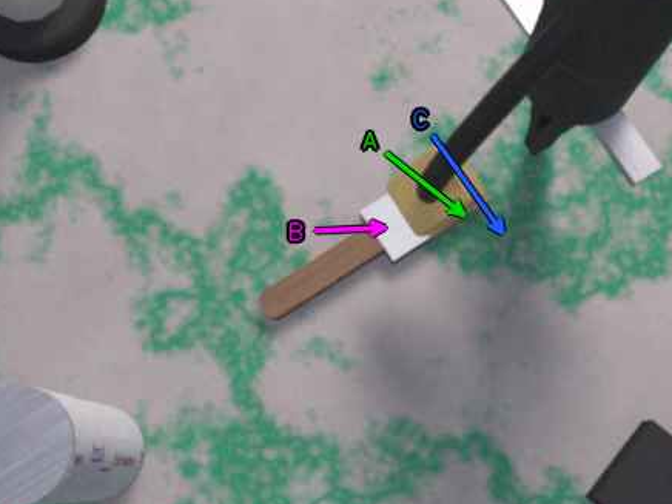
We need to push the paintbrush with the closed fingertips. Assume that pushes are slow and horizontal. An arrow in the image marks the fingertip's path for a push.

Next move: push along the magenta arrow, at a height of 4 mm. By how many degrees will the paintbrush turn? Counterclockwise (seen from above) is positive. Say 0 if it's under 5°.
0
